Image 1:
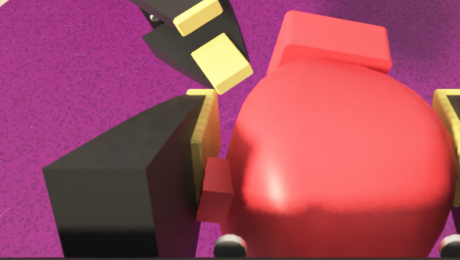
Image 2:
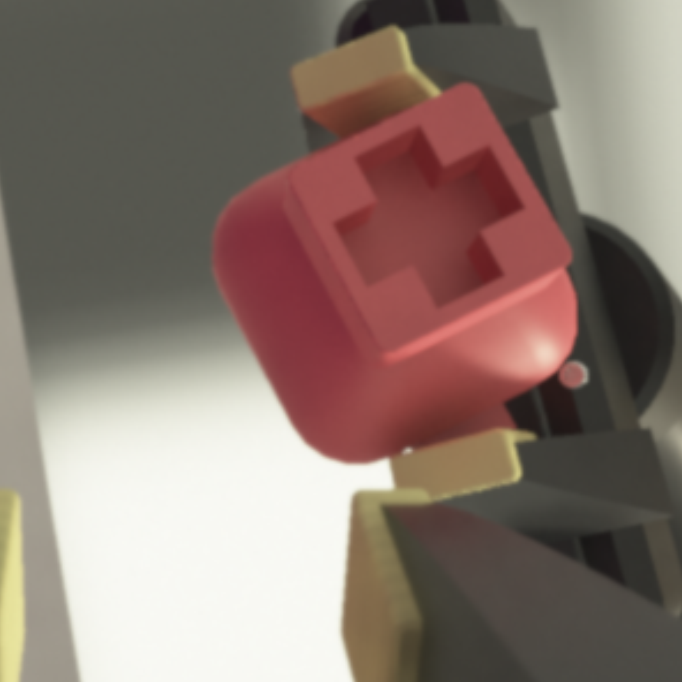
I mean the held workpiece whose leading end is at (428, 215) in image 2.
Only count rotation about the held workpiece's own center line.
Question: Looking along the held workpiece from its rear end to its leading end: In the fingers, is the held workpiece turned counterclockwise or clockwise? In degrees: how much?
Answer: Clockwise, 14°
